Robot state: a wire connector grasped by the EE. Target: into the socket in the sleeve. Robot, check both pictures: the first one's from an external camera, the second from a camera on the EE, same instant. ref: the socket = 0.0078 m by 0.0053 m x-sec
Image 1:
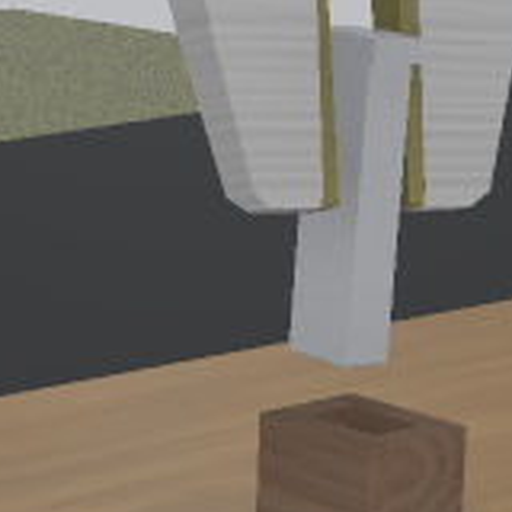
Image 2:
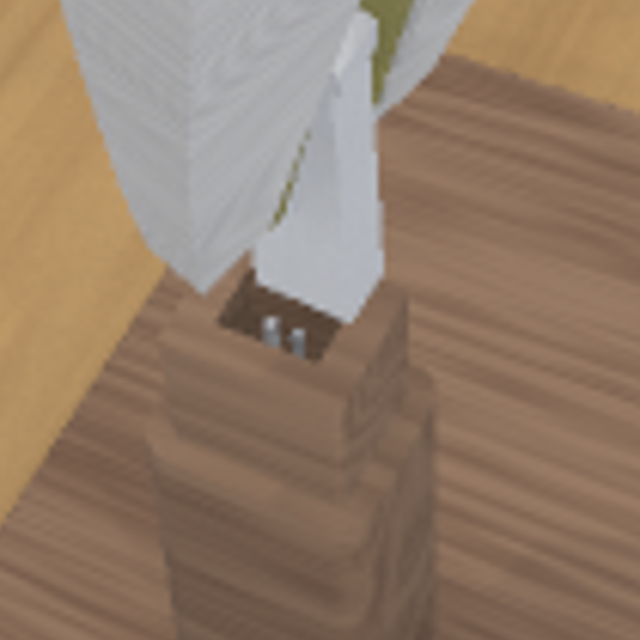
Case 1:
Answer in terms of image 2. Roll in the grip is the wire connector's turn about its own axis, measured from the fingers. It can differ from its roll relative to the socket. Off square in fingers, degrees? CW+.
-11°
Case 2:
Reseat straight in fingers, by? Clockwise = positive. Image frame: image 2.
+11°
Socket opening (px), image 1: (362, 420)
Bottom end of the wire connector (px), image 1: (337, 358)
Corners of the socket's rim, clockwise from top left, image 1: (306, 415), (352, 405), (419, 425), (374, 435)
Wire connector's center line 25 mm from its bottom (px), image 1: (361, 53)
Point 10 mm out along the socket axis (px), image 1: (368, 300)
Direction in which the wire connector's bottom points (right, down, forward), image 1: [-0.08, 0.98, 0.20]
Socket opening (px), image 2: (283, 314)
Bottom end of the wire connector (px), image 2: (320, 280)
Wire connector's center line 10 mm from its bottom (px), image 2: (311, 191)
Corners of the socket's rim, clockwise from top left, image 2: (248, 267), (352, 305), (318, 364), (214, 323)
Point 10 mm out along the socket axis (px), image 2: (276, 223)
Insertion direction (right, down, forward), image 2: [0.16, 0.65, 0.74]
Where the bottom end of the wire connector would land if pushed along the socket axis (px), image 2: (322, 321)
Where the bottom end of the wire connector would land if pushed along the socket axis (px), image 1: (334, 414)
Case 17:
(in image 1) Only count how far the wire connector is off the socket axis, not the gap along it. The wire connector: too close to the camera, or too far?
Too far
